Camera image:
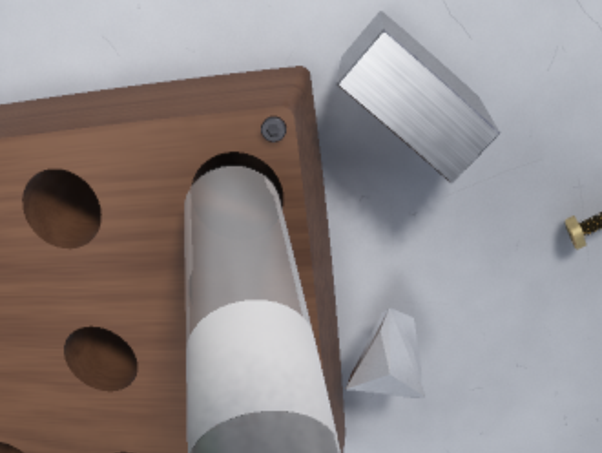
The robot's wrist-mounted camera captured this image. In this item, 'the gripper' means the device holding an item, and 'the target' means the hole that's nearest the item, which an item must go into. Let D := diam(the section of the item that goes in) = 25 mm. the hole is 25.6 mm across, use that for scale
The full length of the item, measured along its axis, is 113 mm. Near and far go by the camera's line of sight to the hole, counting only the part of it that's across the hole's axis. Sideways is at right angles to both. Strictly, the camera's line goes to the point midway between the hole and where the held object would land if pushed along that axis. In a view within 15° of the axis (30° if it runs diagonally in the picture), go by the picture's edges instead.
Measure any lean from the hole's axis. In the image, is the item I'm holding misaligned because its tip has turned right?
No
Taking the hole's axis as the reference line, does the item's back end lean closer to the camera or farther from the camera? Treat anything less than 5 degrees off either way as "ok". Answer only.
ok
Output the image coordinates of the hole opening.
[236, 197]
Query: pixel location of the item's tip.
[231, 207]
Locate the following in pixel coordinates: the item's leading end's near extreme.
[249, 171]
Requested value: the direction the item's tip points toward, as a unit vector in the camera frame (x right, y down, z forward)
[0.00, -0.48, 0.88]
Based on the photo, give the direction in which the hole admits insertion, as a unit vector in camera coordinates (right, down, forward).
[0.26, -0.37, 0.89]
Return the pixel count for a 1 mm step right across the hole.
3.7
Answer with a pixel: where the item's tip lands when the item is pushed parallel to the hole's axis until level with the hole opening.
[236, 197]
